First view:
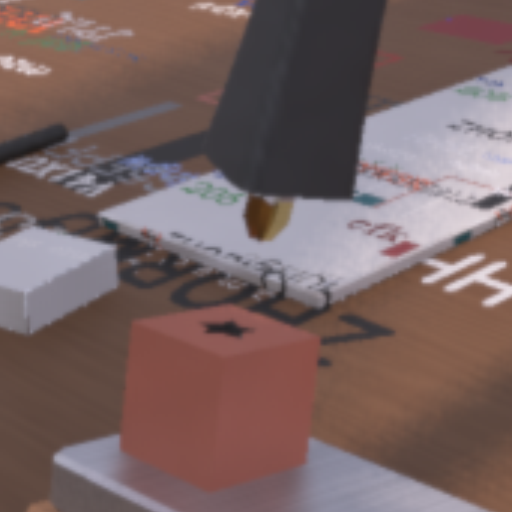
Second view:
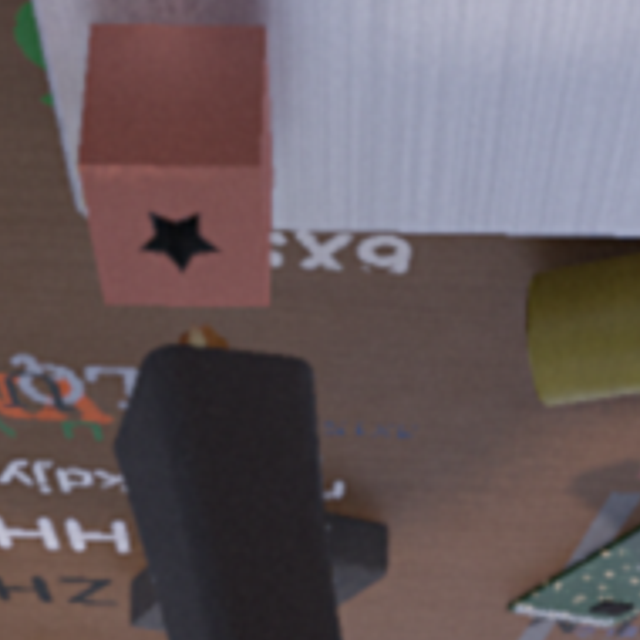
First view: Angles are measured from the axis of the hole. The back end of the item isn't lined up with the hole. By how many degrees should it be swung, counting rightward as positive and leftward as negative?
-8°
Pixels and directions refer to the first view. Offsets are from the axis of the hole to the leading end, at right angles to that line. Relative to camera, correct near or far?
Far
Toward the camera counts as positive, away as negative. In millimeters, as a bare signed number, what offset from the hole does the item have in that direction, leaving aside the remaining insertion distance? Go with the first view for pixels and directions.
1
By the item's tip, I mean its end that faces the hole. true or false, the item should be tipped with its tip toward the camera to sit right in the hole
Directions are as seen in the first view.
true
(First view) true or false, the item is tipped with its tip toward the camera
false
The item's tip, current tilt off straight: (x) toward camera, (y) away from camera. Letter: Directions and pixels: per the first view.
y
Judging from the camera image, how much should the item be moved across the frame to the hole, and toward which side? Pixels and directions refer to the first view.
3 mm toward the left
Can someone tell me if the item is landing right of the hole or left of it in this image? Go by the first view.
It's landing right of it.
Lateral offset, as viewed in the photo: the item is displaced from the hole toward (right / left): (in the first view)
Right
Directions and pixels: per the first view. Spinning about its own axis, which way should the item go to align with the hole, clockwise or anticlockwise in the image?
It should go anticlockwise.
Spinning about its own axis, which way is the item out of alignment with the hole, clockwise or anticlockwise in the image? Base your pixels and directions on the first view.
It's out clockwise.
